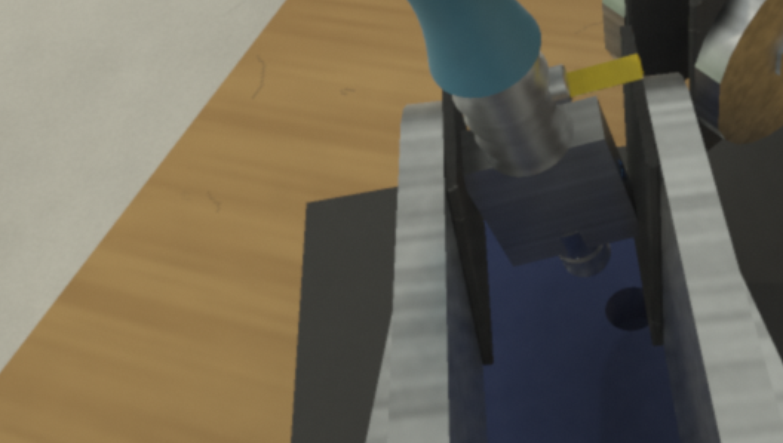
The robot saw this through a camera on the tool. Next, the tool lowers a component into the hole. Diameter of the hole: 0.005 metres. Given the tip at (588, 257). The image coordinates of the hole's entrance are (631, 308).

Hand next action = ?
Swing the component's rear end 7° right and 9° away from the camera, pivoting on its tip. Shift the component 0.0030 m right. Then push it straight in.
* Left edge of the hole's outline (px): (605, 313)
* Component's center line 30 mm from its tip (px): (486, 54)
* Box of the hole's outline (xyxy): [605, 287, 658, 330]
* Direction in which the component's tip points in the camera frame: [0.28, 0.54, 0.80]
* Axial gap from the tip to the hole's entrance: 0.0085 m
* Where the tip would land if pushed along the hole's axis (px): (600, 314)
